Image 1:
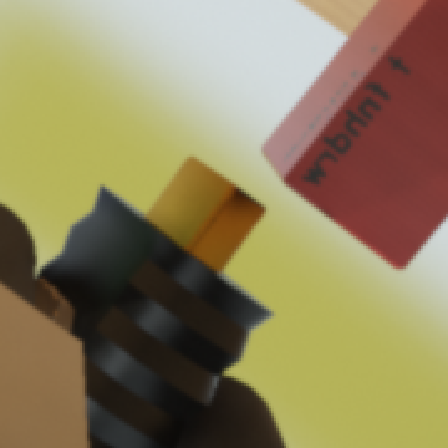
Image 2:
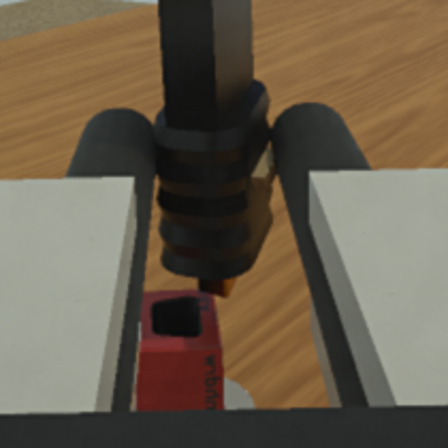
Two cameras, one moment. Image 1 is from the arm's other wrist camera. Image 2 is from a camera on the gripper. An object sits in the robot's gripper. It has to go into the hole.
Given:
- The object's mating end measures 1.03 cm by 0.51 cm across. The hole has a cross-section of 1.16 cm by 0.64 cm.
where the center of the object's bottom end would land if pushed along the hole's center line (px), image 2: [221, 299]
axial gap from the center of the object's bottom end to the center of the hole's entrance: 3.5 mm
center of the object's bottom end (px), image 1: [230, 182]
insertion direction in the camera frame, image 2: [0.04, 0.98, 0.20]
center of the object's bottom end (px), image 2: [220, 278]
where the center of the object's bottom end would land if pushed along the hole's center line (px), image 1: [255, 151]
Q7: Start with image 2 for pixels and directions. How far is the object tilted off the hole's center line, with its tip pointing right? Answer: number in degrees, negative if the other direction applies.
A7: 1.2
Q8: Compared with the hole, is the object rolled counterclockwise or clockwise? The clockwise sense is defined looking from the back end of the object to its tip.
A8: clockwise
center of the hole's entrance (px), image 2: [176, 316]
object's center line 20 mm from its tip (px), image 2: [214, 155]
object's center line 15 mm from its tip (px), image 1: [130, 319]
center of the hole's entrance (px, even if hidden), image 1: [324, 208]
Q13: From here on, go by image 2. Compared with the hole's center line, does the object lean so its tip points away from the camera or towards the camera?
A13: away
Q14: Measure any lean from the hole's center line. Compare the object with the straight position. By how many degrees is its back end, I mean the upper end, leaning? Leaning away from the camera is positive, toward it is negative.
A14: -6.2°
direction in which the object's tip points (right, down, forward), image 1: [0.58, -0.81, -0.05]
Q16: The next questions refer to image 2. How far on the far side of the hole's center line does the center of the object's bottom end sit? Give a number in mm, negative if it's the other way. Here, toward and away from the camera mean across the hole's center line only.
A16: 4.7
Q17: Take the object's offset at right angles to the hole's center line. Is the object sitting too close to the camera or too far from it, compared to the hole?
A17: Too far
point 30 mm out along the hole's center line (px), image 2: [168, 116]
